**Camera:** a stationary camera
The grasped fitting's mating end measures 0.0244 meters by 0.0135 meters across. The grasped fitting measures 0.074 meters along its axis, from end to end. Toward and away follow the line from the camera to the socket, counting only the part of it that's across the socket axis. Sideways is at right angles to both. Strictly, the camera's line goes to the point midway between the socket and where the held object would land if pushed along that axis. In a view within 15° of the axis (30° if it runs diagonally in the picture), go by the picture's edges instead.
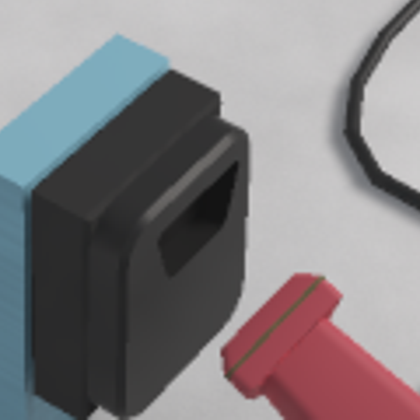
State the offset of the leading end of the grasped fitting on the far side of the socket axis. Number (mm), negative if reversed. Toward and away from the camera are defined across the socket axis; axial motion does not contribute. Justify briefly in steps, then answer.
Leading end at (256, 317), socket at (198, 224)
Gap along the axis ≈ 21.6 mm
Pushed straight in, it lands at (159, 265)
Its miss has a component of 16.0 px towards the camera
Scale that way ≈ 2.25 px/mm
Offset = 16.0 / 2.25 = 7.1 mm
Answer: -7.1

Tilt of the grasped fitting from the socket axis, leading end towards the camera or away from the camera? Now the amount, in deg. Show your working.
If it were straight, the grasped fitting would be seen about 68° from end-on
It's seen about 81° from end-on
Its rear end leans 81 - 68 = 13° away from the camera, so its leading end points towards the camera
Answer: Towards, 13 degrees

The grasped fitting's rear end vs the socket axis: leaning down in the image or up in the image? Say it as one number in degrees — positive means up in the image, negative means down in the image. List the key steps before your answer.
Leading end at (256, 317)
20 mm back along its center line: (338, 398)
If it were straight, that would be at (351, 369)
The difference has a component of 32.9 px down in the image
At about 6.02 px/mm, that's 32.9 / 6.02 = 5.5 mm
Its rear end leans asin(5.5 / 20) = 16° that way, so its leading end points up in the image
Answer: -16

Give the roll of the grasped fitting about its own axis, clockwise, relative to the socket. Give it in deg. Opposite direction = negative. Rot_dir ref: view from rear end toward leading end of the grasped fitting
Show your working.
Across its leading end, its midline runs from (220, 355) to (292, 281)
Matched to the socket, that would run from (223, 347) to (288, 289)
So it's rolled about 22° counterclockwise
Answer: -22
